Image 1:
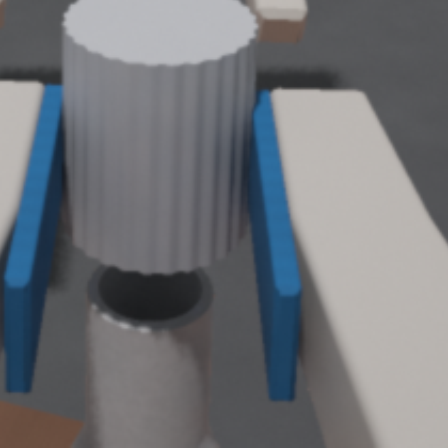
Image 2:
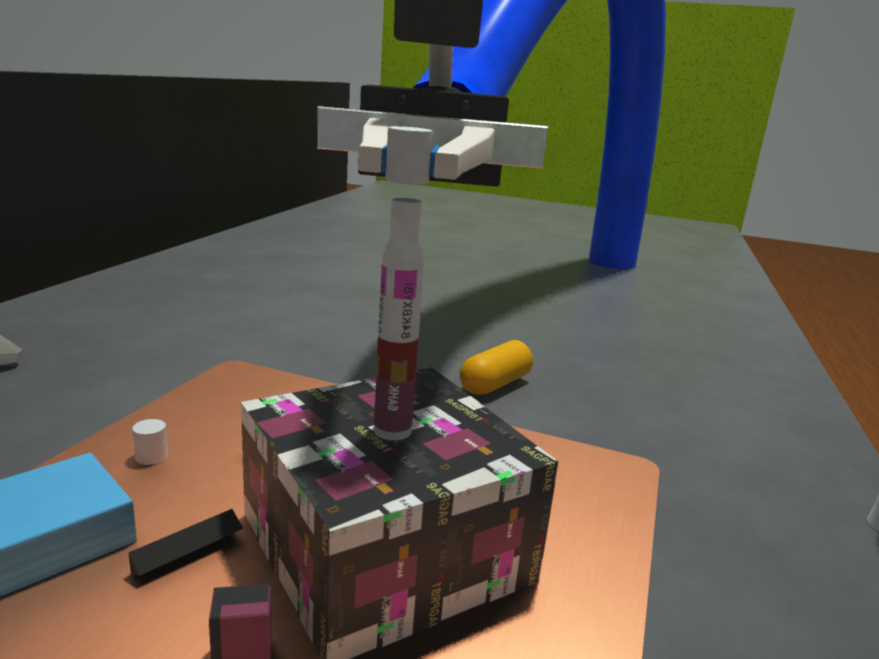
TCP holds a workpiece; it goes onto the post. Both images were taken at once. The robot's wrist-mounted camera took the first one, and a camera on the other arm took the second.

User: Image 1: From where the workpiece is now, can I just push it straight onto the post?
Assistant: Yes. It's lined up and straight, so guide it straight on.
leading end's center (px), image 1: [155, 215]
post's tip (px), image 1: [150, 286]
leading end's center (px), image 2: [407, 180]
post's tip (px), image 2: [406, 200]
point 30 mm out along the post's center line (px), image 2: [411, 120]
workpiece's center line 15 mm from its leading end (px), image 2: [409, 141]
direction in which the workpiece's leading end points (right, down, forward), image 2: [-0.08, 0.93, 0.35]
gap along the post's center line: 8 mm
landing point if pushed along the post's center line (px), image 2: [405, 200]
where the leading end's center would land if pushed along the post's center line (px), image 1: [153, 286]
